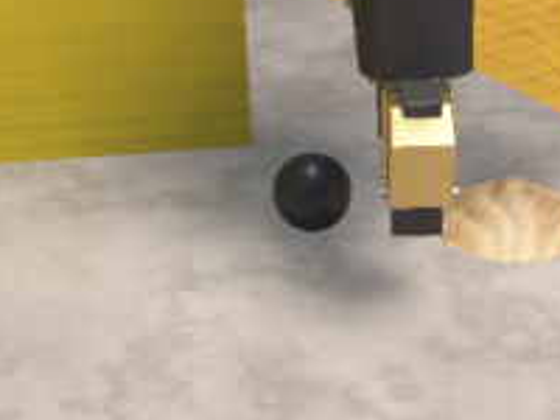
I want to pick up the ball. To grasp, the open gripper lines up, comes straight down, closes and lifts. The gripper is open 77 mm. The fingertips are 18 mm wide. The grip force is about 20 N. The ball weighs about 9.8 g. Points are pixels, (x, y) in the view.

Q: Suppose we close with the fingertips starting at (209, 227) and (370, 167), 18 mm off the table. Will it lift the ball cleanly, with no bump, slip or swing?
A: Yes.
